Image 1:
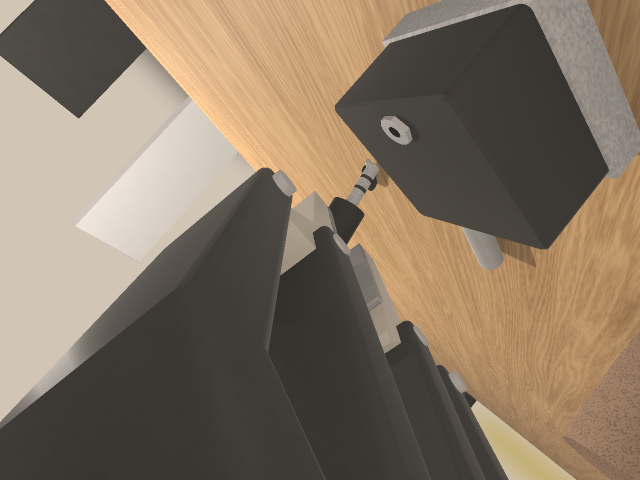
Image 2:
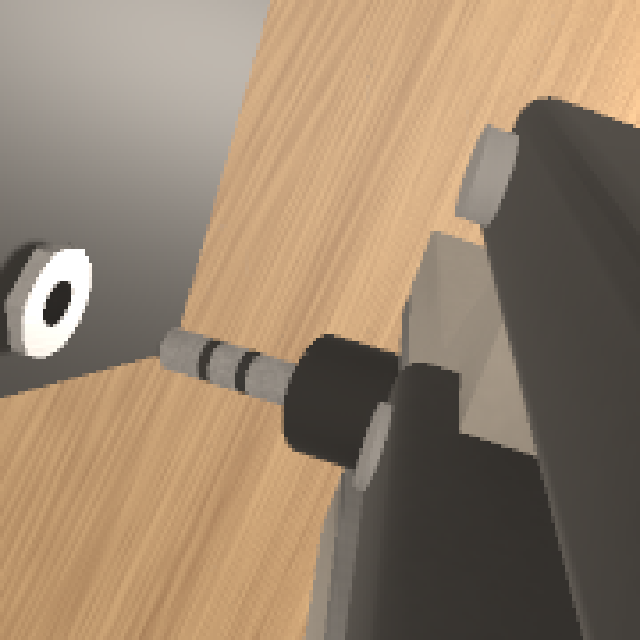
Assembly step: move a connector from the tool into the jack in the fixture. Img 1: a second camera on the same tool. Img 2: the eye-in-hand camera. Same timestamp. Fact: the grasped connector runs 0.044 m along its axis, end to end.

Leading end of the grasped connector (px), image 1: [374, 165]
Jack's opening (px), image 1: [394, 132]
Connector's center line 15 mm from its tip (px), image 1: [347, 210]
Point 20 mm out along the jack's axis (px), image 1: [349, 184]
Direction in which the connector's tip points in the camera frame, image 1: [0.52, -0.84, 0.16]
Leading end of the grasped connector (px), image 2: [166, 346]
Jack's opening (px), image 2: [57, 303]
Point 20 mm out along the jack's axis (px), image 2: [266, 386]
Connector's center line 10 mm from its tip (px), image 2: [271, 379]
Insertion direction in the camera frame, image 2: [-0.92, -0.35, 0.20]
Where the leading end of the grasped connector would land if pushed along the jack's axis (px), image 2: [43, 297]
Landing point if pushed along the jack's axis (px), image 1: [401, 134]

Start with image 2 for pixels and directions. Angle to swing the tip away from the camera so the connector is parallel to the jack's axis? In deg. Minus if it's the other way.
-9

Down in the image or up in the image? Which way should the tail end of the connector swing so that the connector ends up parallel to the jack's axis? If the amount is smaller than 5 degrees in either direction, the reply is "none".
none

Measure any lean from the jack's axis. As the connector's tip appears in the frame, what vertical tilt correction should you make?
Tip tilted up

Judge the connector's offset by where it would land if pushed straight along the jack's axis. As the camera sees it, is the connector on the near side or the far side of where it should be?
the near side
